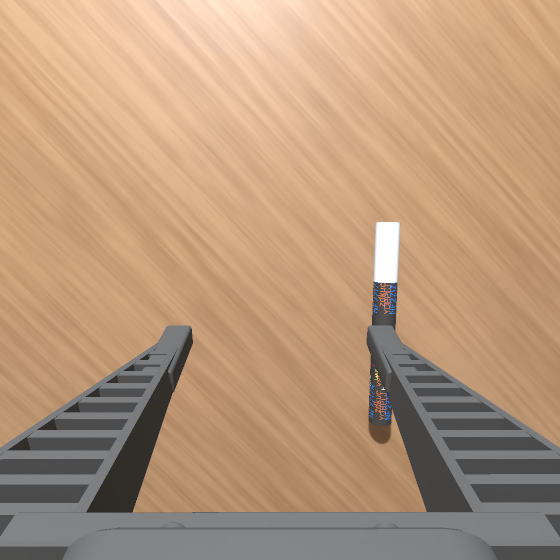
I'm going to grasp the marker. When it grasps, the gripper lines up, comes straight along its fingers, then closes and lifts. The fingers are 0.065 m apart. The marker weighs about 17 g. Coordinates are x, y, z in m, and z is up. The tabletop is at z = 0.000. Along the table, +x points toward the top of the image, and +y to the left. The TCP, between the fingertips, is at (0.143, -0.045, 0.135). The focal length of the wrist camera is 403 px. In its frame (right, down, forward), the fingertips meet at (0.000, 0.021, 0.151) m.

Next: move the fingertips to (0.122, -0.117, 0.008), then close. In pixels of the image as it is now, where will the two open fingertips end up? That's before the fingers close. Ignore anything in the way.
(337, 319) and (431, 319)

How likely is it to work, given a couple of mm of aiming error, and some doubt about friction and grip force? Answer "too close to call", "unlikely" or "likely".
likely
